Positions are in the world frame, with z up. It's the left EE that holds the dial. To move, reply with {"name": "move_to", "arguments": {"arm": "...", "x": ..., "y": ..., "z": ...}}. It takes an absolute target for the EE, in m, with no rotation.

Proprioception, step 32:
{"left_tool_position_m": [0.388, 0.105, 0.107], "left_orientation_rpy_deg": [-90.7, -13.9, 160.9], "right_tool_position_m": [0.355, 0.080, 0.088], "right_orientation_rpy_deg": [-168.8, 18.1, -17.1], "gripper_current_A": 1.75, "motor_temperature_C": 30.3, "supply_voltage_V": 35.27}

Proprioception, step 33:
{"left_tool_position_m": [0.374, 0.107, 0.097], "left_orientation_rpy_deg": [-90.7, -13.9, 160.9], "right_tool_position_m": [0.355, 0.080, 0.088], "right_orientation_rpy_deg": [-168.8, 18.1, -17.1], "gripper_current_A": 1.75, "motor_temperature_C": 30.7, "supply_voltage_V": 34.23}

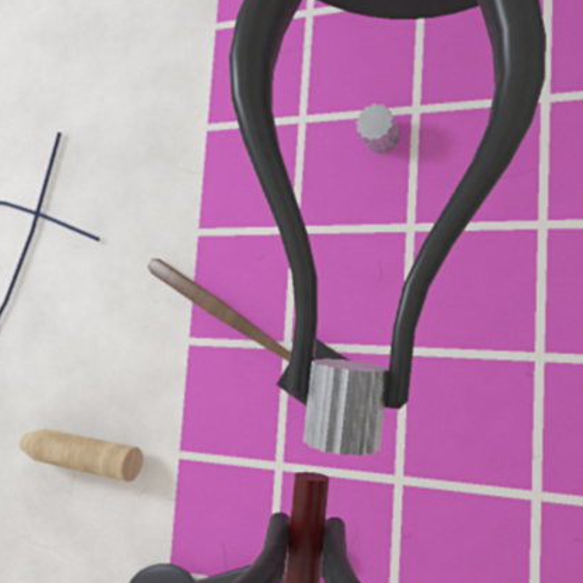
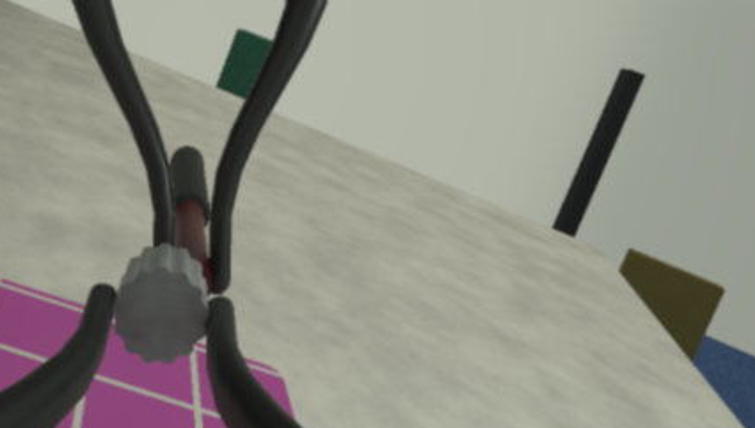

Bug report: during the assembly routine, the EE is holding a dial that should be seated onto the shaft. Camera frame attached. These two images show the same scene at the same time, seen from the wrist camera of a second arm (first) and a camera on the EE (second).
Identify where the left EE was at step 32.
[0.388, 0.105, 0.107]

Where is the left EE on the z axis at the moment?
0.097 m
